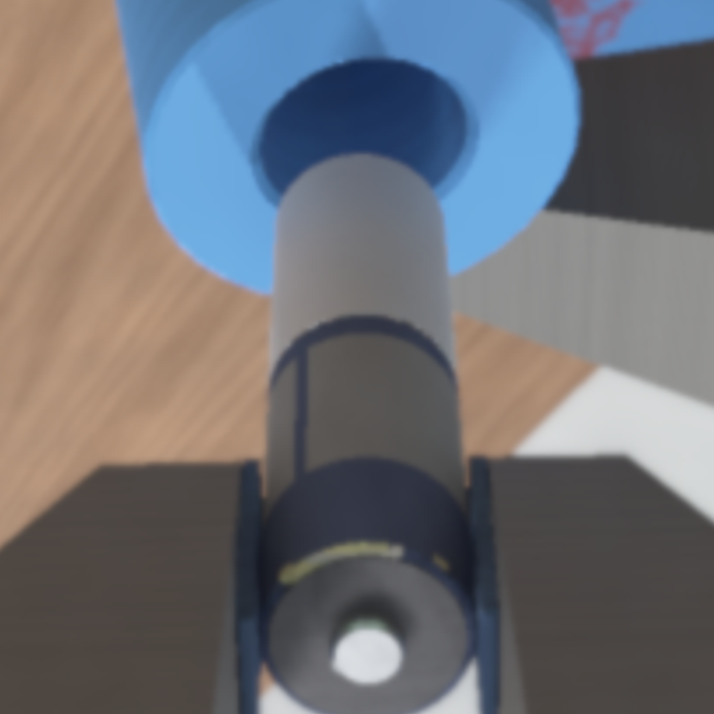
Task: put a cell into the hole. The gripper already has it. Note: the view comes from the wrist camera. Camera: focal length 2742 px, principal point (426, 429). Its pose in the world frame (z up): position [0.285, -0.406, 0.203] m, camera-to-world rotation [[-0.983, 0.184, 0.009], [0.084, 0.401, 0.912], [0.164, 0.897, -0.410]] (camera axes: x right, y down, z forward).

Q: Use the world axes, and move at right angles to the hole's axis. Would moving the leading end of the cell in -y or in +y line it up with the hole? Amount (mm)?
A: -y, 3 mm
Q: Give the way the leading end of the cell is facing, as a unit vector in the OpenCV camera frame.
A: [-0.03, -0.51, 0.86]
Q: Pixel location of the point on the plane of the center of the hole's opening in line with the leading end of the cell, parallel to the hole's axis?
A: (348, 183)
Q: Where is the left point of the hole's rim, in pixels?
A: (263, 172)
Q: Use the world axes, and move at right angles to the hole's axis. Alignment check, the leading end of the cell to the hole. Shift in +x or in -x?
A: -x
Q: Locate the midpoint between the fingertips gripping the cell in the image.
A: (365, 512)
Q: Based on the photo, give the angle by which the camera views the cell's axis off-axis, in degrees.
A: 26°
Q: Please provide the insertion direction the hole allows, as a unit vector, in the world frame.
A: [0.05, 0.30, -0.95]
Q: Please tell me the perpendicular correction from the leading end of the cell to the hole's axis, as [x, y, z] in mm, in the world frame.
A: [-1.5, -2.6, -0.9]
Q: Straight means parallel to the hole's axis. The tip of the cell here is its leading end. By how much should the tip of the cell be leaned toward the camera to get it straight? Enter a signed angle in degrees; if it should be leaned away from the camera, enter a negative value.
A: 18°
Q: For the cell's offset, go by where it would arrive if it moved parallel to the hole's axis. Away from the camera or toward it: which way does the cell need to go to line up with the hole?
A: toward
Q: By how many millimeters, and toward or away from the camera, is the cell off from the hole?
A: 3 mm away from the camera.
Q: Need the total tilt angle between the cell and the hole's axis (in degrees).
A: 19°
